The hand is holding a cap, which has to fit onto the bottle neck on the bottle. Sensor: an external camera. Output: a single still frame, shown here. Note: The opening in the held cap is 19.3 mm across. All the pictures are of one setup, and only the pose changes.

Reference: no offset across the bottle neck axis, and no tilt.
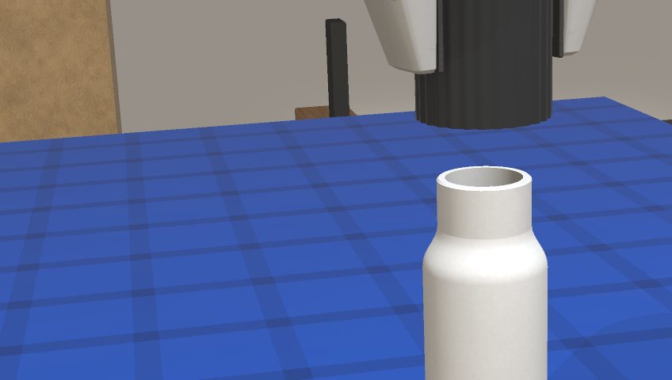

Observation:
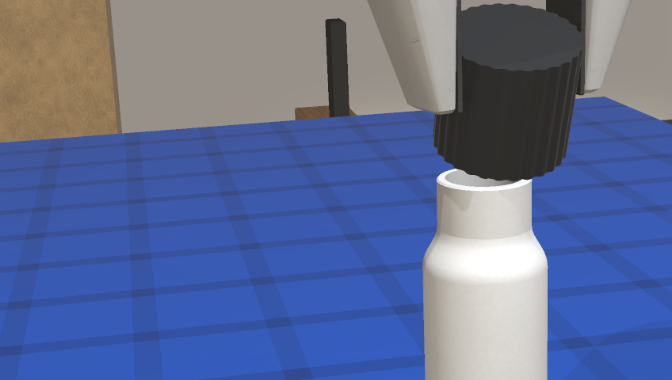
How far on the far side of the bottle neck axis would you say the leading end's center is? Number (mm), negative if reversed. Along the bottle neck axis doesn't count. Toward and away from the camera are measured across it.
+2.2
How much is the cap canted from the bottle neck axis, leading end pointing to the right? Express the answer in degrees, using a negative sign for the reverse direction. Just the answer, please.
-6
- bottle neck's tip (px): (483, 176)
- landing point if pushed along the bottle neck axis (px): (499, 173)
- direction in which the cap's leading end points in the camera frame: [-0.02, 0.81, 0.59]

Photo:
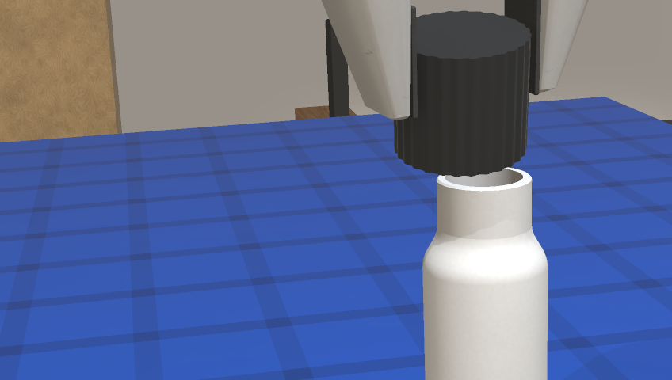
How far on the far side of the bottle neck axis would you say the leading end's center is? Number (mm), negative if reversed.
+3.4
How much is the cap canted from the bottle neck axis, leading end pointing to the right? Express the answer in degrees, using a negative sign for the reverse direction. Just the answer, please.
-1
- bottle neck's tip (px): (483, 176)
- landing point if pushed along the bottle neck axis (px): (460, 172)
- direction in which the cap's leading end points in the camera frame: [0.04, 0.88, 0.47]

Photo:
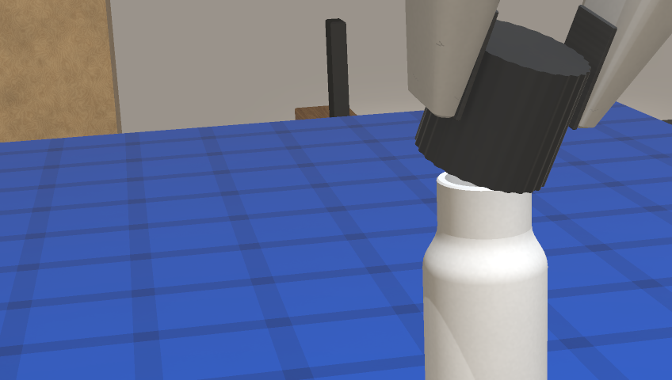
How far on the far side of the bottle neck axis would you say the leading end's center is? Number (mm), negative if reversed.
-5.4
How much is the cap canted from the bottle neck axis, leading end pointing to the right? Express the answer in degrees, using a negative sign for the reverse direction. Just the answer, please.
-19
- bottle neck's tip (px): (483, 176)
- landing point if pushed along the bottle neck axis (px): (480, 184)
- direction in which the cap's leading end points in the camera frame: [-0.27, 0.87, 0.42]

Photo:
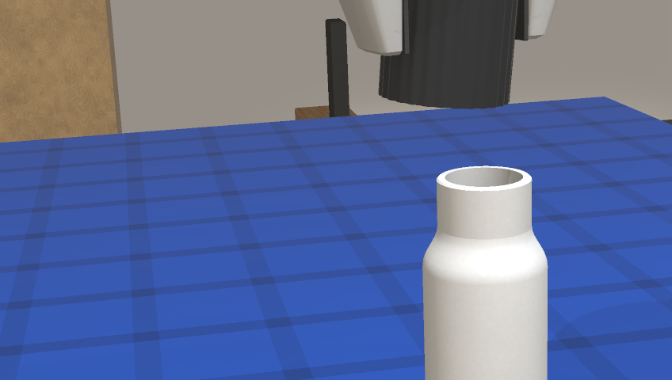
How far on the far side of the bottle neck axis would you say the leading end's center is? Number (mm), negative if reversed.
+7.4
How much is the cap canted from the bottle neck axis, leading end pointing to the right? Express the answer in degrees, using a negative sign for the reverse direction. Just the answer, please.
-5
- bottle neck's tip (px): (483, 176)
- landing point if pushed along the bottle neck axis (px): (444, 167)
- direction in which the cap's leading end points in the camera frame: [-0.05, 0.97, 0.24]
